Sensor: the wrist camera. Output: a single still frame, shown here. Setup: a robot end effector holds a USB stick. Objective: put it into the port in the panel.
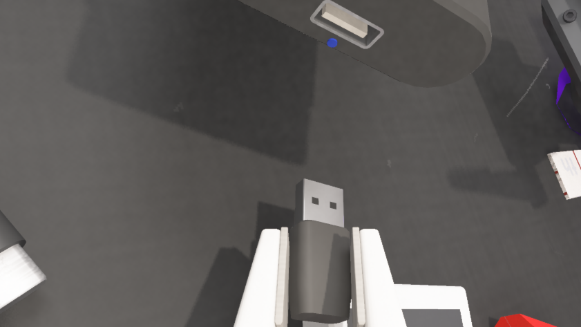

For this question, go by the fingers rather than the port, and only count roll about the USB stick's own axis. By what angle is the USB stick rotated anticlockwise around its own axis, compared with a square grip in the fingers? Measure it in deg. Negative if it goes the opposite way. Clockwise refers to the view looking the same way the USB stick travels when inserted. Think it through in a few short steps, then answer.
Across its leading end, its midline runs from (299, 181) to (338, 192)
Square in the fingers, that would run from (296, 186) to (342, 186)
So it's rolled about 31° clockwise
=> -31
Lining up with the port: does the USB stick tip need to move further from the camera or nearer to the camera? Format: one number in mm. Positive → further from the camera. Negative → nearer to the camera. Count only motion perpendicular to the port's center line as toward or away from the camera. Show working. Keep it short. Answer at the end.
Leading end at (319, 186), port at (347, 25)
Gap along the axis ≈ 11.6 mm
Pushed straight in, it lands at (321, 148)
Its miss has a component of 120.2 px further from the camera
Scale that way ≈ 2.74 px/mm
Offset = 120.2 / 2.74 = 43.9 mm
=> -43.9
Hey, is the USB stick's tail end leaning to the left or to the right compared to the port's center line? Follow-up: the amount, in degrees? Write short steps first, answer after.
Leading end at (319, 186)
30 mm back along its center line: (320, 301)
If it were straight, that would be at (312, 301)
The difference has a component of 7.4 px to the right
At about 4.3 px/mm, that's 7.4 / 4.3 = 1.7 mm
Its tail end leans asin(1.7 / 30) = 3° that way, so its leading end points to the left
=> right, 3°
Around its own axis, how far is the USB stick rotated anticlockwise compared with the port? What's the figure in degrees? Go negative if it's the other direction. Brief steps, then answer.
Across its leading end, its midline runs from (299, 181) to (338, 192)
Matched to the port, that would run from (299, 180) to (338, 192)
So it's rolled about 1° anticlockwise
=> 1
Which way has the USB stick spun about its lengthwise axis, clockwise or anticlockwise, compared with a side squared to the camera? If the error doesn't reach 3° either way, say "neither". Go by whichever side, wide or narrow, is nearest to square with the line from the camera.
clockwise
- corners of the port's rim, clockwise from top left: (326, 1), (381, 31), (366, 46), (312, 19)
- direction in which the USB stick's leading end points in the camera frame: [0.00, -0.90, 0.44]
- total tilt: 3°
